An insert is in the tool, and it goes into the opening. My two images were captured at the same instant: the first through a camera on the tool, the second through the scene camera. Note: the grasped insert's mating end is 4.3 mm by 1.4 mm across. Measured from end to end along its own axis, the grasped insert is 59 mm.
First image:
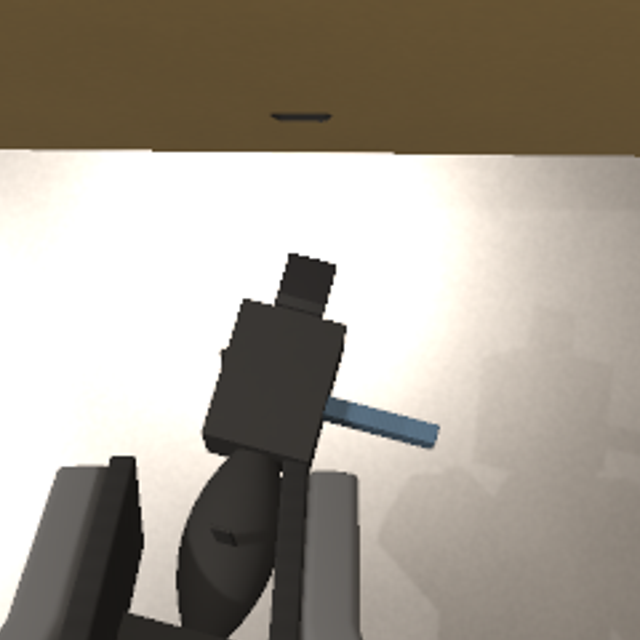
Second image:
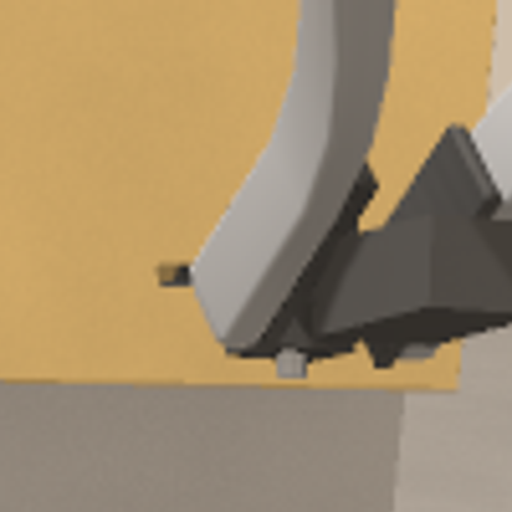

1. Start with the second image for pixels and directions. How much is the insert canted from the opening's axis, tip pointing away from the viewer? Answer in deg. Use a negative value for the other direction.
15
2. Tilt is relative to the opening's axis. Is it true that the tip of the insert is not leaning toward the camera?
Yes
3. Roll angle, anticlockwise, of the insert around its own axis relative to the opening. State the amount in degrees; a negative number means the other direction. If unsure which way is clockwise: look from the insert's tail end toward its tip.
-3
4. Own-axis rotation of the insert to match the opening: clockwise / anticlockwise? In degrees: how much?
3° anticlockwise
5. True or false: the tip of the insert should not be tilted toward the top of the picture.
False
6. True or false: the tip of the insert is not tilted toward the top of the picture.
True
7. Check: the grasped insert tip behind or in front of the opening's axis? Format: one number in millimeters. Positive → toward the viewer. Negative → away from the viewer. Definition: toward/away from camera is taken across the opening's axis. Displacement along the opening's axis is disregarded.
-1.6
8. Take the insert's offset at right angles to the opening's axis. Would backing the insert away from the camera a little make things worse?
Yes
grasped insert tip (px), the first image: (313, 260)
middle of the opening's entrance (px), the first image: (301, 117)
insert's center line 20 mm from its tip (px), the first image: (248, 483)
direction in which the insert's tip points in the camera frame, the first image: [0.26, -0.93, 0.26]
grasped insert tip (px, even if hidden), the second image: (247, 328)
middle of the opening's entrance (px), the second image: (178, 274)
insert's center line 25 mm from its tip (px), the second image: (343, 302)
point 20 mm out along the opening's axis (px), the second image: (293, 299)
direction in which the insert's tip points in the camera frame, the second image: [-0.31, -0.05, 0.95]
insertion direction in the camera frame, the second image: [-0.51, -0.25, 0.82]
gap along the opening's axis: 11.2 mm
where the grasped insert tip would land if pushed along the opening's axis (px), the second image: (183, 313)
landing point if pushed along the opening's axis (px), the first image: (316, 131)
